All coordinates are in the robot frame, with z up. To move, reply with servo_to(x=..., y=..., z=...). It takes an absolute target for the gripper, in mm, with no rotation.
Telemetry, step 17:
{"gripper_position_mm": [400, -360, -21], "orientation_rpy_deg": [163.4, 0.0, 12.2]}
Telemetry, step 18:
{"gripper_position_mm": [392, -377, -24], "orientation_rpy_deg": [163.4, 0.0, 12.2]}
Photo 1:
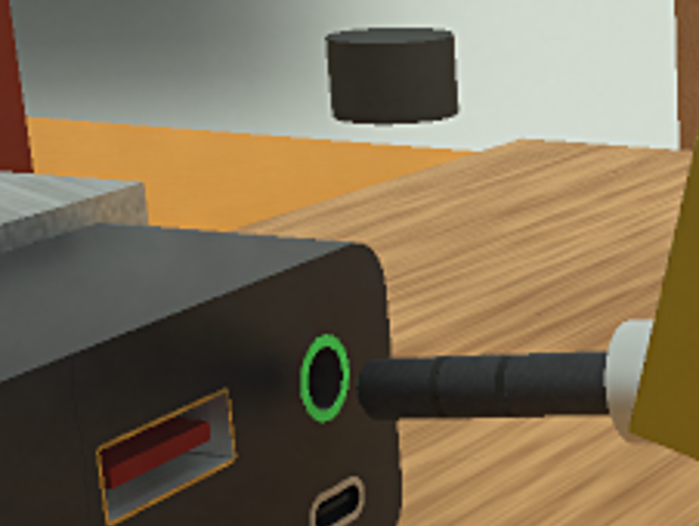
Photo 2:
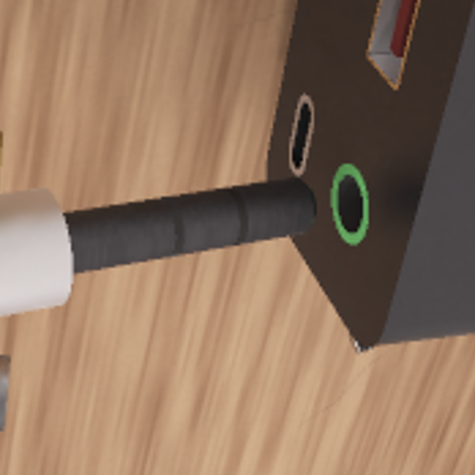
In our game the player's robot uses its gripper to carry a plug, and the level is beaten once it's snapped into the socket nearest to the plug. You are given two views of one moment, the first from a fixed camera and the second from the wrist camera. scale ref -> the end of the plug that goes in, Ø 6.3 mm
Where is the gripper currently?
[392, -377, -24]
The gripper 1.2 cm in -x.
servo_to(x=380, y=-377, z=-24)
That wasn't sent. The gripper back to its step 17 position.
servo_to(x=400, y=-360, z=-21)
